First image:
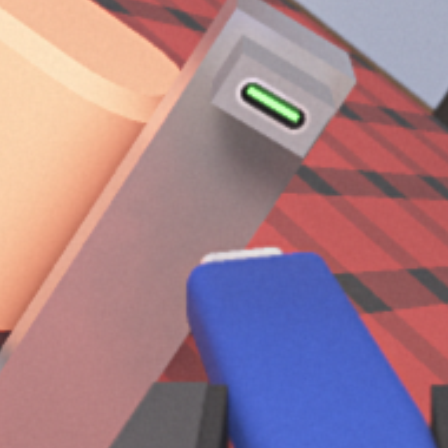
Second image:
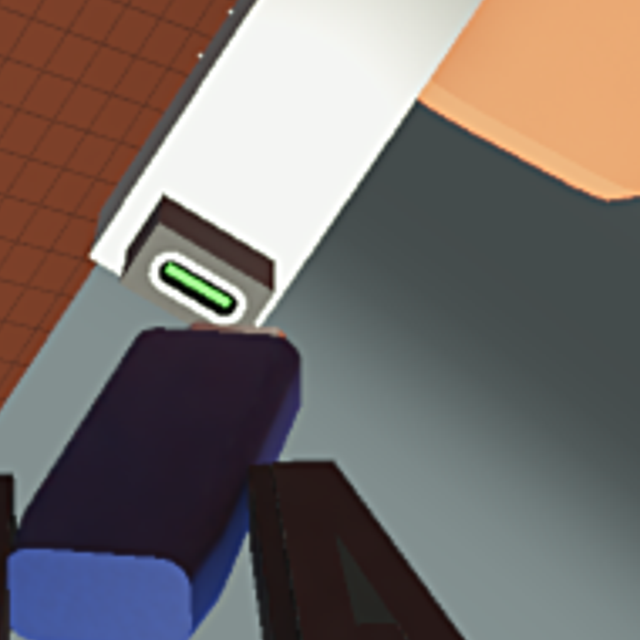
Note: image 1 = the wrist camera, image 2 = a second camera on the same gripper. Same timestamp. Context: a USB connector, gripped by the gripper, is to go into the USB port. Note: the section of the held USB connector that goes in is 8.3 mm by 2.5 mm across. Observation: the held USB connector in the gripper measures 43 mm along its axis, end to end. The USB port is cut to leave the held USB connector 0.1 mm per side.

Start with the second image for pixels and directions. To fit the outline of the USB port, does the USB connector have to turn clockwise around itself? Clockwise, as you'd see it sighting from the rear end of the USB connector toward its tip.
yes
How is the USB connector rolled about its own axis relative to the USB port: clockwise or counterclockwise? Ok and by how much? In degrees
33.0° counterclockwise
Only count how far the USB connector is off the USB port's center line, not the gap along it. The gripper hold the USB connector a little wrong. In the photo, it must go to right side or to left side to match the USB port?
Left side
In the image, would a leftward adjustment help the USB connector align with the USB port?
Yes
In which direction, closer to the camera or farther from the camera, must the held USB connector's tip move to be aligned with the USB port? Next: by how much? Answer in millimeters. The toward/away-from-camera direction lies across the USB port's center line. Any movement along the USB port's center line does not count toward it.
7.0 mm farther
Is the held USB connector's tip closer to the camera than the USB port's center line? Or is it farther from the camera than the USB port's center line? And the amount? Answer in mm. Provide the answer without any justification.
7.0 mm closer
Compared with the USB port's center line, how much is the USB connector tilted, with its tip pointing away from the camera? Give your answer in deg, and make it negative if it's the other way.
-0.7
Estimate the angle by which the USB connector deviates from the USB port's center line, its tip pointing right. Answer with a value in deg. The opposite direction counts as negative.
10.8
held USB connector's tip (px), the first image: (241,261)
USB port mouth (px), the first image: (273,105)
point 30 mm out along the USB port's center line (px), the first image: (281,197)
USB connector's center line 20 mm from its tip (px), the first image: (288,355)
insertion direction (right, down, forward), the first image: [-0.07, -0.19, 0.98]
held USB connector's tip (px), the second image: (235,337)
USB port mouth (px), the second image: (197,288)
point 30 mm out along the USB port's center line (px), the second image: (188,423)
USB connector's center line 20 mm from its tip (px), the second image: (179,444)
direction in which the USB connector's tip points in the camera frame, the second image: [0.17, -0.29, 0.94]
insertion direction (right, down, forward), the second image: [-0.01, -0.30, 0.95]
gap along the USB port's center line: 28.9 mm
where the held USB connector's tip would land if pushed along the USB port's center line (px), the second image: (238,218)
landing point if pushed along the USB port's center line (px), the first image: (240,162)
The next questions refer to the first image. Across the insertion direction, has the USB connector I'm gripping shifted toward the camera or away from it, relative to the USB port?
It has shifted away from the camera.
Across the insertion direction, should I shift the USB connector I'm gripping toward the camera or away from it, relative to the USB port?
I should shift it toward the camera.
